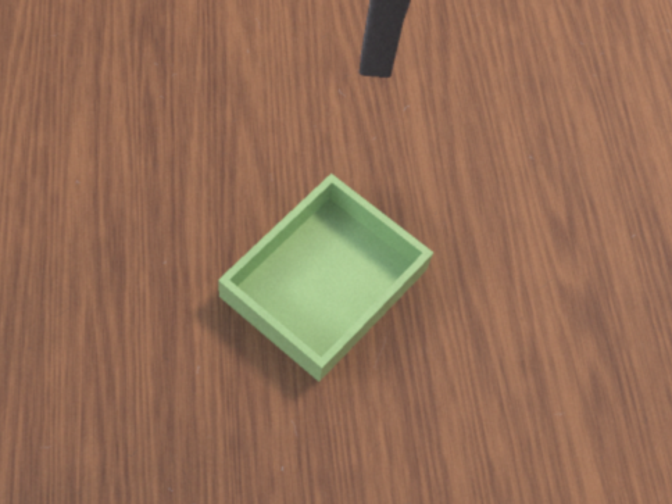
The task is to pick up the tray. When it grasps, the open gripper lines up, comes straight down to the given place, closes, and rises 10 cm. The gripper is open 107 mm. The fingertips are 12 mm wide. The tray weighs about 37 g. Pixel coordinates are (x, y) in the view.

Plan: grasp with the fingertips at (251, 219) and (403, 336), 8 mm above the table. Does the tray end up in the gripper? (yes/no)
yes
